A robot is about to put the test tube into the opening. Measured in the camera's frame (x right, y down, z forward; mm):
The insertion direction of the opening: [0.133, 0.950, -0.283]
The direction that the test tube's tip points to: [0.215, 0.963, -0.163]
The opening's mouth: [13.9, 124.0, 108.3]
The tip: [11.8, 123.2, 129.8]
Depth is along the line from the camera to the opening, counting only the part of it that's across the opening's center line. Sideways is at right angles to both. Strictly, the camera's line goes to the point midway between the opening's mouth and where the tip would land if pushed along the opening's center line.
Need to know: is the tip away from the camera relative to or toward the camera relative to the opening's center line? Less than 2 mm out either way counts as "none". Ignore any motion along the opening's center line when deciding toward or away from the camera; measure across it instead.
Away

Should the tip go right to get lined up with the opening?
Yes

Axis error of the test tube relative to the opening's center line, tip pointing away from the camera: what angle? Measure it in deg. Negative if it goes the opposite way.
7

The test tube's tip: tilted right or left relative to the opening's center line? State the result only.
Right
